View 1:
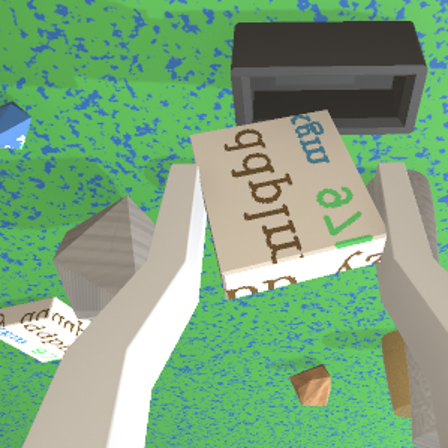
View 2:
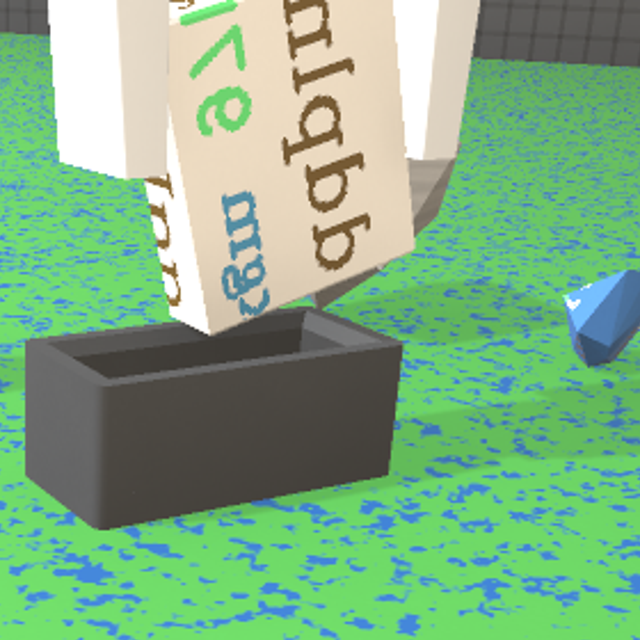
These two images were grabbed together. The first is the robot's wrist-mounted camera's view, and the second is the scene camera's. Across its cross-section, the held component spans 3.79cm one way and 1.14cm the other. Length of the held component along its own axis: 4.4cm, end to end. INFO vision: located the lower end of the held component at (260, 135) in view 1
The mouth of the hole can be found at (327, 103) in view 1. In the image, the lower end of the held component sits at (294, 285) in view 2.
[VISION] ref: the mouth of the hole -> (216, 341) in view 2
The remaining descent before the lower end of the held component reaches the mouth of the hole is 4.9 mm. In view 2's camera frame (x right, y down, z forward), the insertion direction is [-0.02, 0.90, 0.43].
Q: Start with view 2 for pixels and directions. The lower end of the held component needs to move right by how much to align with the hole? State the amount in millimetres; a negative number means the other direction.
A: -11
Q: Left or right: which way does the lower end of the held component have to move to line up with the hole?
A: Left
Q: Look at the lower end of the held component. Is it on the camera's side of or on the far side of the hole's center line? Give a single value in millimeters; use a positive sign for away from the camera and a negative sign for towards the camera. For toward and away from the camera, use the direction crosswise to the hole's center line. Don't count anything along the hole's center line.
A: 17
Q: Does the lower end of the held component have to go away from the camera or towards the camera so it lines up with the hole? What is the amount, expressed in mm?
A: 17 mm towards
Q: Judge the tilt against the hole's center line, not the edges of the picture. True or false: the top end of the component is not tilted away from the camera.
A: True
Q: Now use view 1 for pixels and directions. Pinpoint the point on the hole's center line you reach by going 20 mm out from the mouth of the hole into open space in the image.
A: (332, 156)
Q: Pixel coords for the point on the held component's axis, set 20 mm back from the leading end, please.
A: (279, 188)
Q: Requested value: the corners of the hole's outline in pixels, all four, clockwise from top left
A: (249, 82), (407, 80), (398, 122), (252, 124)
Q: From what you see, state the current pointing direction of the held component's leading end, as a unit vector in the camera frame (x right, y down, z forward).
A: [-0.28, -0.72, 0.64]
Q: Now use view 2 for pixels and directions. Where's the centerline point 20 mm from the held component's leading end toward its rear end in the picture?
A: (276, 158)
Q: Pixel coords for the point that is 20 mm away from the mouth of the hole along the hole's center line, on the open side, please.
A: (224, 201)
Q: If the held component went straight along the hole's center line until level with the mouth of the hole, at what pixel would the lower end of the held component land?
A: (291, 316)
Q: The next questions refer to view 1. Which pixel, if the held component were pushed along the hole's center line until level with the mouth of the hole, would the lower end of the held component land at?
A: (260, 123)
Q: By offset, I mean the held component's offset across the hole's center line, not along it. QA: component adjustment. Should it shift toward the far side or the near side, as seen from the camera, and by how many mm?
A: Near side, 7 mm
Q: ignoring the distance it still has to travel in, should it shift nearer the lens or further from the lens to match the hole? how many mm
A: nearer the lens, 7 mm
